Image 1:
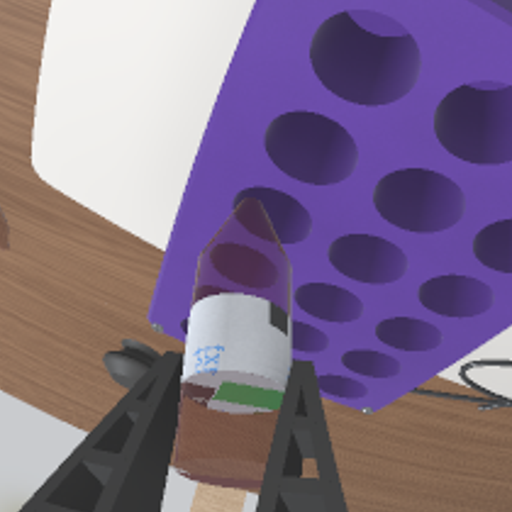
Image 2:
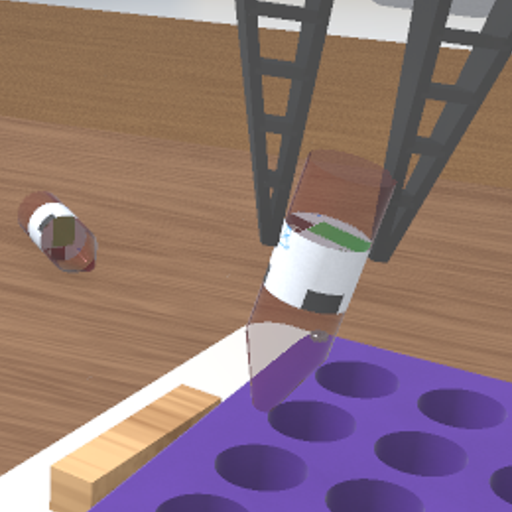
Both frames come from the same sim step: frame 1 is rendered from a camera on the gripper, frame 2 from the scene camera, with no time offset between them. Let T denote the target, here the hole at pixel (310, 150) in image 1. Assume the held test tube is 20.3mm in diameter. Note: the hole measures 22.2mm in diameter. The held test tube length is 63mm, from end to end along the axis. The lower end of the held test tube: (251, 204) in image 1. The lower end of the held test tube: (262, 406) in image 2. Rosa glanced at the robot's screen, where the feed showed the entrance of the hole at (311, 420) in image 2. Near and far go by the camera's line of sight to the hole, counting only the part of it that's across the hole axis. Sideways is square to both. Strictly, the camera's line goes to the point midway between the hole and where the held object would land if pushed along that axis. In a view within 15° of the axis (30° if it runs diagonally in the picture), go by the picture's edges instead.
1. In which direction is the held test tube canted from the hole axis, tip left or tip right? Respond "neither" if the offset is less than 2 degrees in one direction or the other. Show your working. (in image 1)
Tip at (251, 204)
50 mm back along its center line: (235, 406)
If it were straight, that would be at (175, 398)
The difference has a component of 59.3 px right
At about 5.47 px/mm, that's 59.3 / 5.47 = 10.8 mm
Its rear end leans asin(10.8 / 50) = 12° that way, so its tip points left
Answer: left

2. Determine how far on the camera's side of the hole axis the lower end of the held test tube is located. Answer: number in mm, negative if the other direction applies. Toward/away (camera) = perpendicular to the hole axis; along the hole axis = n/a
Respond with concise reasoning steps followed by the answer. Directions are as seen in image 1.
Image 1: tip at (251, 204), hole at (310, 150)
Image 2: tip at (262, 406), hole at (311, 420)
Let g be the gap along the axis, d the offset away from image 1's camera, and s the offset to the right in image 1
s ≈ -7.8 mm
In image 1 it looks 17.0 mm out along the axis: 0.7 g + 0.71 d + 0.03 s = 17.0
In image 2 it looks 2.0 mm out along the axis: 0.88 g - 0.45 d - 0.14 s = 2.0
Solving: g = 8.9 mm, d = 15.5 mm
Answer: -15.5
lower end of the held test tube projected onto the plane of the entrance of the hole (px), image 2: (259, 438)
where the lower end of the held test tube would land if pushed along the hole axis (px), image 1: (262, 178)

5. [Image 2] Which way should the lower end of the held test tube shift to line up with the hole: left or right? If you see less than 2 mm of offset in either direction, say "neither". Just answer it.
right
